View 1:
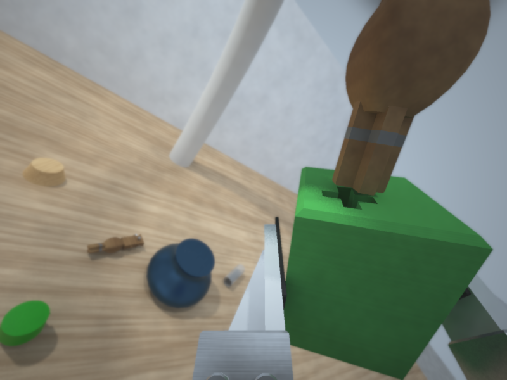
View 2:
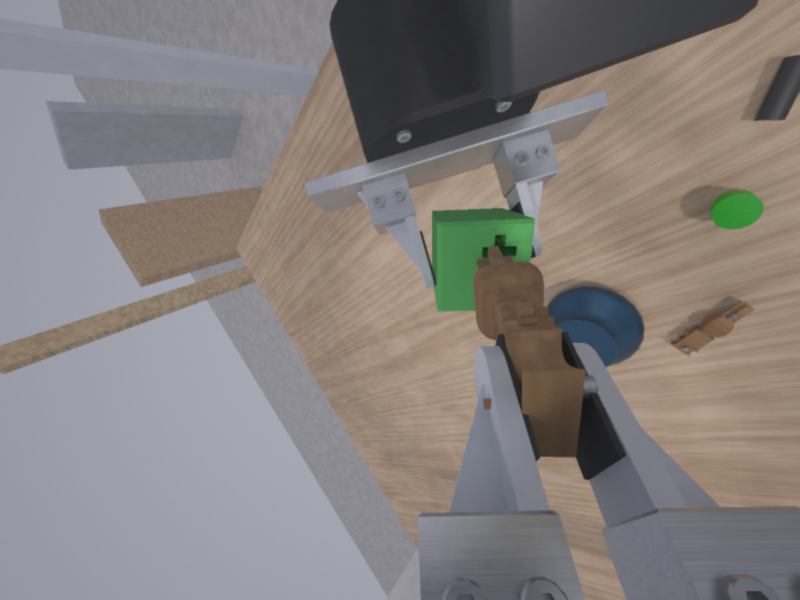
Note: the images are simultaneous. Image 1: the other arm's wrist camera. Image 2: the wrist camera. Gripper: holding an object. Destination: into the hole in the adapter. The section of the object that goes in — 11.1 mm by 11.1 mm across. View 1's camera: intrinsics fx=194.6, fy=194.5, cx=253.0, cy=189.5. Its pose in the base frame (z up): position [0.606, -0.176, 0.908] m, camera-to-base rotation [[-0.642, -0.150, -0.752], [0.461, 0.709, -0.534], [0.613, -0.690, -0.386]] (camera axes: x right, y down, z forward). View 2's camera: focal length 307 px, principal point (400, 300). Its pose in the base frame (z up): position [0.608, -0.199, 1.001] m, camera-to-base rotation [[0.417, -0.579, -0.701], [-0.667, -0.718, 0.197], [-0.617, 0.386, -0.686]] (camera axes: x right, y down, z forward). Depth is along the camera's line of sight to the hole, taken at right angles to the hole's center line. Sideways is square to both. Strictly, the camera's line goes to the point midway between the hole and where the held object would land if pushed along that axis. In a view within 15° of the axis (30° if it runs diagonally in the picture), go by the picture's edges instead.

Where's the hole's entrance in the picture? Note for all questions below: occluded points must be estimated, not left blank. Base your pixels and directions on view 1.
(348, 196)
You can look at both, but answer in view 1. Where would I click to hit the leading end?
(356, 187)
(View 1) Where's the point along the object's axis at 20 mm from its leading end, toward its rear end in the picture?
(387, 96)
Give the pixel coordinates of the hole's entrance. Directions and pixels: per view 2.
(499, 251)
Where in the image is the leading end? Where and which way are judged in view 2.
(493, 261)
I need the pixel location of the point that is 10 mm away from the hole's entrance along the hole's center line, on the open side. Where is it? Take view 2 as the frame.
(507, 258)
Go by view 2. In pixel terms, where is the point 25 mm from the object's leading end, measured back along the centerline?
(505, 296)
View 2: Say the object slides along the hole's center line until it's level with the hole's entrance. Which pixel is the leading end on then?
(492, 260)
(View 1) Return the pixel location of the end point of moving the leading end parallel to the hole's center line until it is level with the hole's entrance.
(355, 192)
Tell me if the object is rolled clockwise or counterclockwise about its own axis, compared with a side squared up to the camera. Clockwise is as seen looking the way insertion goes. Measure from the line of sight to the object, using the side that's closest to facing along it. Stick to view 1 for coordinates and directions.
Counterclockwise
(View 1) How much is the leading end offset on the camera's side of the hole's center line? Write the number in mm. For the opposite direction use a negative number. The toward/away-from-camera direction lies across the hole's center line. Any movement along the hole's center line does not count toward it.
-3.5
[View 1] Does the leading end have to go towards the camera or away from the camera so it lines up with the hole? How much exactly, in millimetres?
3.5 mm towards
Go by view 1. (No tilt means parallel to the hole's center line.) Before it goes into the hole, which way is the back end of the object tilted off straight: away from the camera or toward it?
The back end is tilted 8° away from the camera.
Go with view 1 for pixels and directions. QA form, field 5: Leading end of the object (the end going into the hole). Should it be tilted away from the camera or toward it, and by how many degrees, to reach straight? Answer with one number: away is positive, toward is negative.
8°
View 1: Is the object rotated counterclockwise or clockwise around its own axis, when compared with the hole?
Counterclockwise
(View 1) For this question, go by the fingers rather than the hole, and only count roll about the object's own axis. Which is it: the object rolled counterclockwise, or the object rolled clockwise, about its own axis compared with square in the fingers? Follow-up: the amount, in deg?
8 degrees counterclockwise
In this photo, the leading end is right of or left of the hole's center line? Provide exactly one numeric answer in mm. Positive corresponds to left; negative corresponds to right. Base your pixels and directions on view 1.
-1.2
